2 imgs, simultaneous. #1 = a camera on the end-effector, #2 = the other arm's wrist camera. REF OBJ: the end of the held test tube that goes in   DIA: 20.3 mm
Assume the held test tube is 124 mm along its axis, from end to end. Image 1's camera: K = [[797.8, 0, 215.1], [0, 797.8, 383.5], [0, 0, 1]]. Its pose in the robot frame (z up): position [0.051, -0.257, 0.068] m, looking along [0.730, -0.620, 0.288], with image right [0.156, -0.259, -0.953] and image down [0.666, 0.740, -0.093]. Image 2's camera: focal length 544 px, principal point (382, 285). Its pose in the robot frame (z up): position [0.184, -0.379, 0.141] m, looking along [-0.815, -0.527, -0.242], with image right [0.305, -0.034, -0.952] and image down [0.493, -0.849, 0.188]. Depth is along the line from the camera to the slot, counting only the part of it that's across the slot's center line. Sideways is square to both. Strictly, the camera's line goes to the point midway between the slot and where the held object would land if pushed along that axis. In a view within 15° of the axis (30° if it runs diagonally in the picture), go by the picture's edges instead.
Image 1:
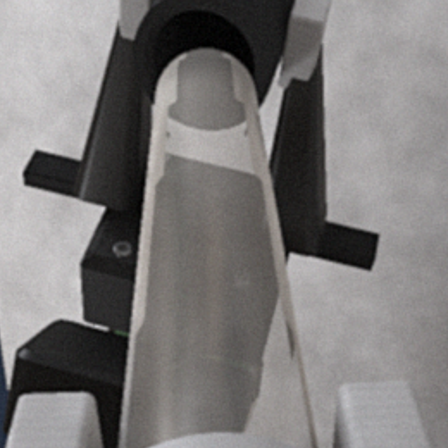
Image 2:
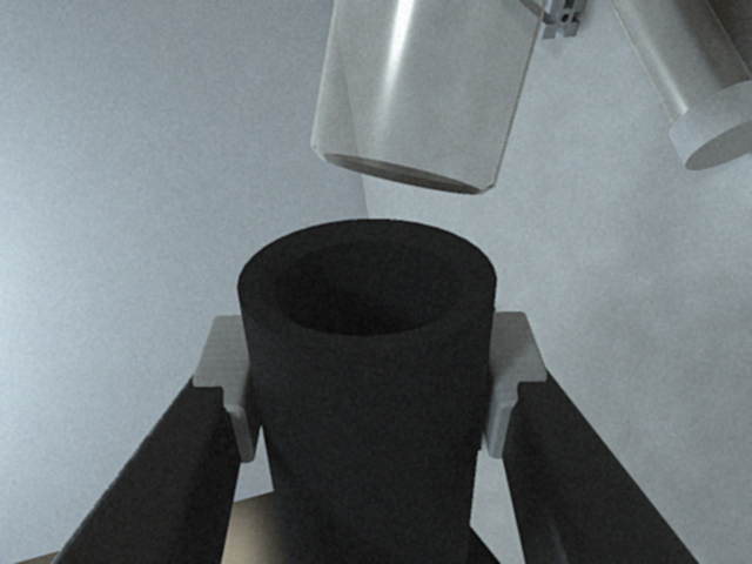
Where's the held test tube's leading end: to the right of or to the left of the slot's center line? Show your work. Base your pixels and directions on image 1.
Tip at (205, 99), slot at (201, 66)
Gap along the axis ≈ 12.1 mm
Pushed straight in, it lands at (219, 70)
Its miss has a component of 18.1 px right
Scale that way ≈ 4.78 px/mm
Offset = 18.1 / 4.78 = 3.8 mm
Final answer: right
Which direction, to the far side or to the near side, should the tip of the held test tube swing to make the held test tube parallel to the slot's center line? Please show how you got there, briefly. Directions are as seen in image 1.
Tip at (205, 99)
50 mm back along its center line: (209, 212)
If it were straight, that would be at (130, 257)
The difference has a component of 65.2 px to the near side
At about 4.67 px/mm, that's 65.2 / 4.67 = 14.0 mm
Its back end leans asin(14.0 / 50) = 16° that way, so its tip points to the far side
Final answer: near side
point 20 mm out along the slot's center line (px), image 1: (176, 116)
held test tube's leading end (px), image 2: (401, 173)
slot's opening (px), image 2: (367, 271)
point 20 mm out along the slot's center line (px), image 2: (361, 99)
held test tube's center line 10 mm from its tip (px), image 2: (422, 76)
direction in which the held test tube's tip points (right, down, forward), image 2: [-0.21, 0.93, 0.30]
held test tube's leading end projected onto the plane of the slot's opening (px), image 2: (401, 269)
